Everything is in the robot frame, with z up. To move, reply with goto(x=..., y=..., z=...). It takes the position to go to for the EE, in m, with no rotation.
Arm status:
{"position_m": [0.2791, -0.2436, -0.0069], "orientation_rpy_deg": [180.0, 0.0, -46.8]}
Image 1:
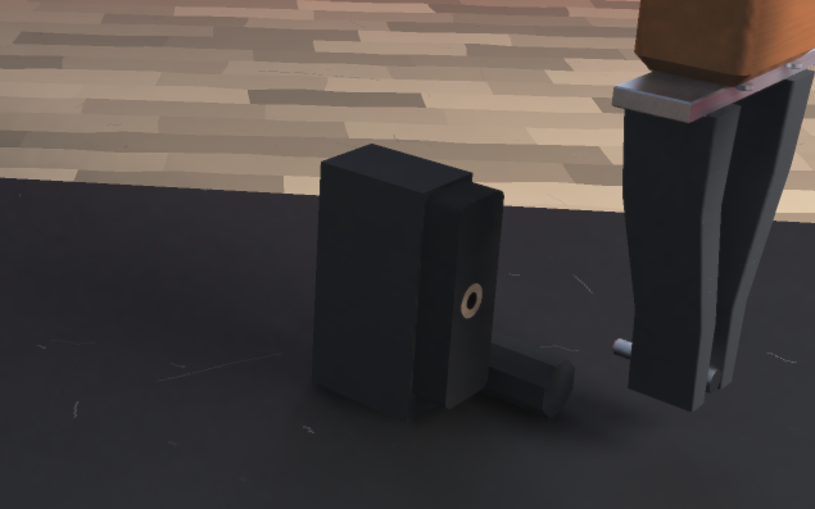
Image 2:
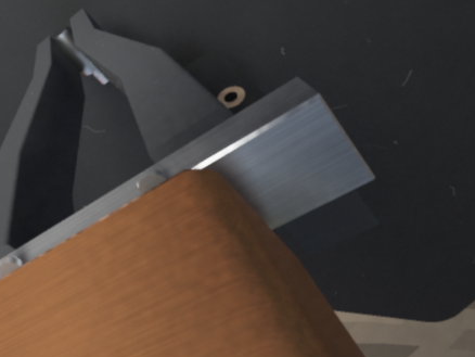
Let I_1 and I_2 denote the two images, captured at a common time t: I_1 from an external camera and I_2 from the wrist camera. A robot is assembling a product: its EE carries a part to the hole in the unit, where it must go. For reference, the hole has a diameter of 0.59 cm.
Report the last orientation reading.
[180.0, 0.0, -46.8]
